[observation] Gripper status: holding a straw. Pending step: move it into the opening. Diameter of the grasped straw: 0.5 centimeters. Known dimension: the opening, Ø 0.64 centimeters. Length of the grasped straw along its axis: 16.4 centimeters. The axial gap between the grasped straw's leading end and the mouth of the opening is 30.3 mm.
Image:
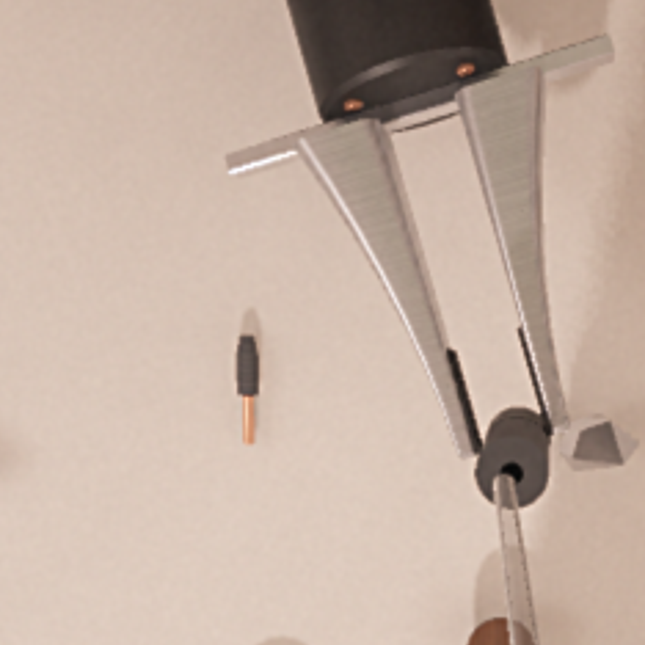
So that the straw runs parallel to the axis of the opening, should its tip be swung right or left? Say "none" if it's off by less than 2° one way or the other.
right
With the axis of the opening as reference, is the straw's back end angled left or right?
right
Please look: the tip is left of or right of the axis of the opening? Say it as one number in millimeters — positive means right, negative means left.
-1
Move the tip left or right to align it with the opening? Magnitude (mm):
1 mm right
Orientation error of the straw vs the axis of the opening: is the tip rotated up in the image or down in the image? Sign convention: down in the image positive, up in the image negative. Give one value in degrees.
-5
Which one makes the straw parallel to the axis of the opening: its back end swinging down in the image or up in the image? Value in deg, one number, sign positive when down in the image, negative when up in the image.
-5
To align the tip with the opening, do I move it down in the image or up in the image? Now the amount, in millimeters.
4 mm down
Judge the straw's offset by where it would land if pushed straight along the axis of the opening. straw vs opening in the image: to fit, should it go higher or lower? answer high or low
low
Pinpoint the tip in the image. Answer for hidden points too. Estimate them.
(503, 484)
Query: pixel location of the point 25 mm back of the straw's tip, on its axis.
(508, 518)
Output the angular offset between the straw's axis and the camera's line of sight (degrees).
18
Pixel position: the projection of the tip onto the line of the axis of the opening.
(506, 500)
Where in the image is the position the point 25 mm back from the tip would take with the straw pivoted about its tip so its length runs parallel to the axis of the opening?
(498, 509)
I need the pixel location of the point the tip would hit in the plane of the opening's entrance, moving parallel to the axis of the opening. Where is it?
(509, 458)
